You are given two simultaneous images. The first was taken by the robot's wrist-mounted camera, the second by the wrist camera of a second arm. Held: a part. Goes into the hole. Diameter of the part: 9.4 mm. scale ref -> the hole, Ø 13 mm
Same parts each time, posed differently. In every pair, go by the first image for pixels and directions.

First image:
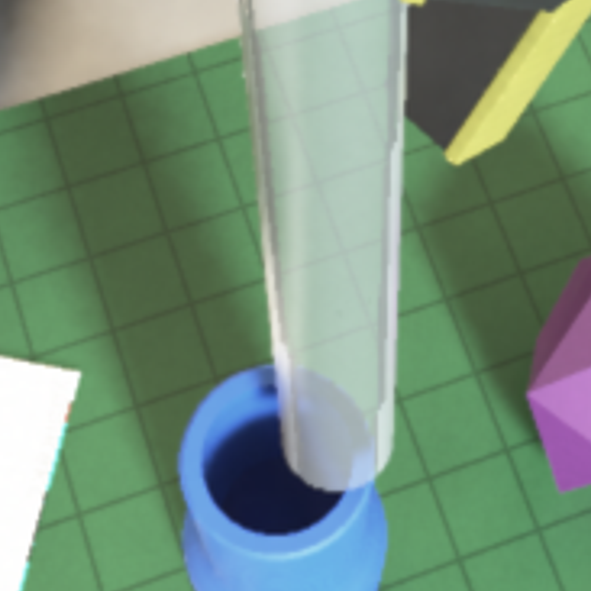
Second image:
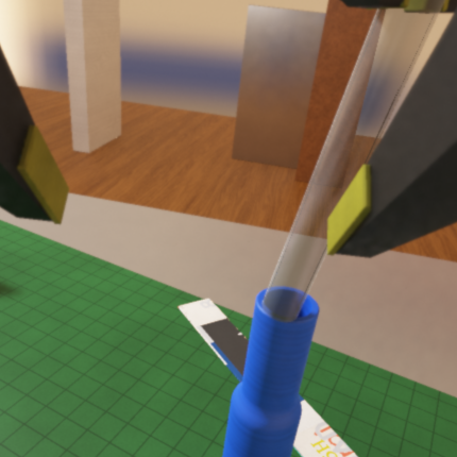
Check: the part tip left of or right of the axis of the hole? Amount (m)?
Right, 0.0051 m
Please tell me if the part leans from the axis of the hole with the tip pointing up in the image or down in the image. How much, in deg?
Down, 10 degrees
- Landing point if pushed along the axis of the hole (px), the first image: (337, 440)

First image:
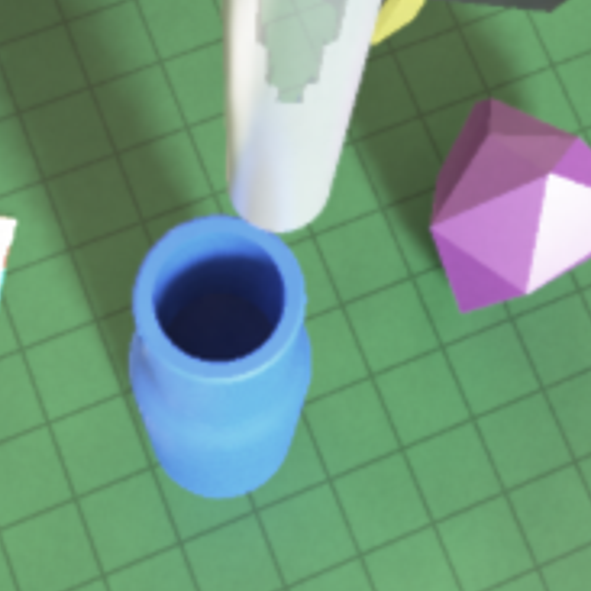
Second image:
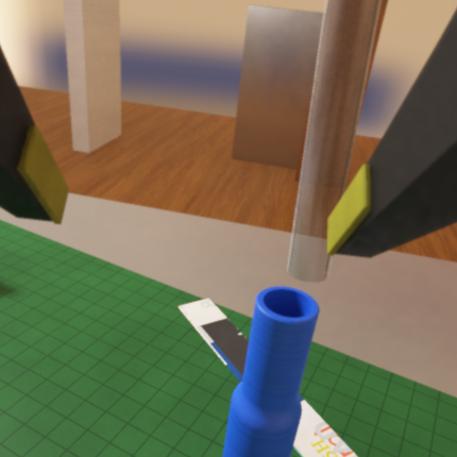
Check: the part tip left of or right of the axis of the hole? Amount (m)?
Right, 0.0052 m
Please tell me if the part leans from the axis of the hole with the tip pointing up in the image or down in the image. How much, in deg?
Up, 4 degrees
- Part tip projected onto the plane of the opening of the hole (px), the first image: (274, 221)

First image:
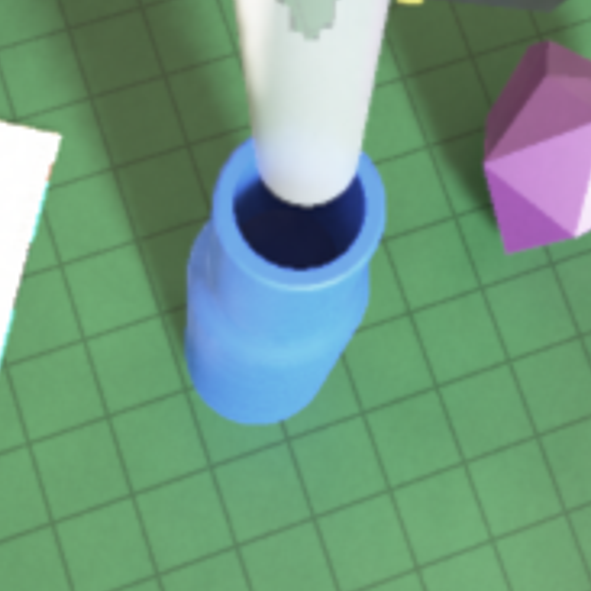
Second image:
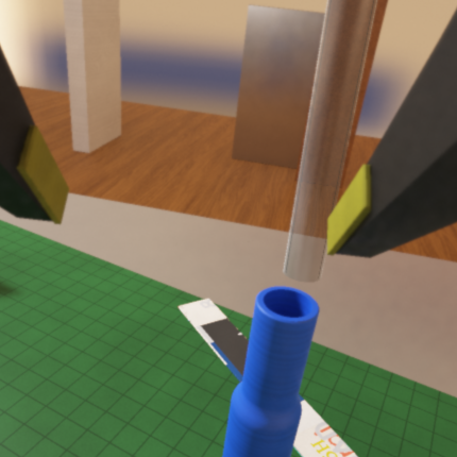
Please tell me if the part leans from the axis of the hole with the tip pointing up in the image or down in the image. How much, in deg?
Up, 5 degrees
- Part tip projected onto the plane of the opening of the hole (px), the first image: (299, 180)
